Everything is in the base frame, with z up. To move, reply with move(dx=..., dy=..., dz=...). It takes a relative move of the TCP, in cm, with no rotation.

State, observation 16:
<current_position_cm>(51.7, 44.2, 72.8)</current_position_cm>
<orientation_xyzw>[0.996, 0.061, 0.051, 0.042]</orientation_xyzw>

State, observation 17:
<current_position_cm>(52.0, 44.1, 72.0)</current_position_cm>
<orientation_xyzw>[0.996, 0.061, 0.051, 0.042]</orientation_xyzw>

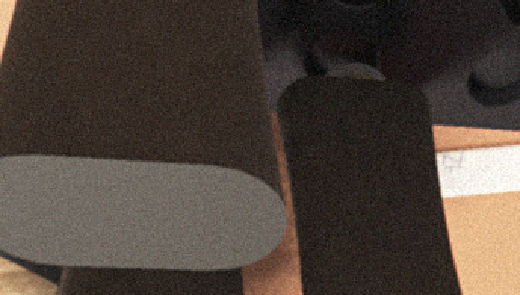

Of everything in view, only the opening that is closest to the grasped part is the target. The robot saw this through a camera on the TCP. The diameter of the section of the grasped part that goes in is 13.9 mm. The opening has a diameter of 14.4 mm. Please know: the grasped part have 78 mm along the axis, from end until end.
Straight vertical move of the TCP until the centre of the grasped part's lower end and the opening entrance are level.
move(dx=0.0, dy=0.0, dz=-0.7)
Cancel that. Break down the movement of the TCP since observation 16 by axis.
(0.3, -0.1, -0.8)
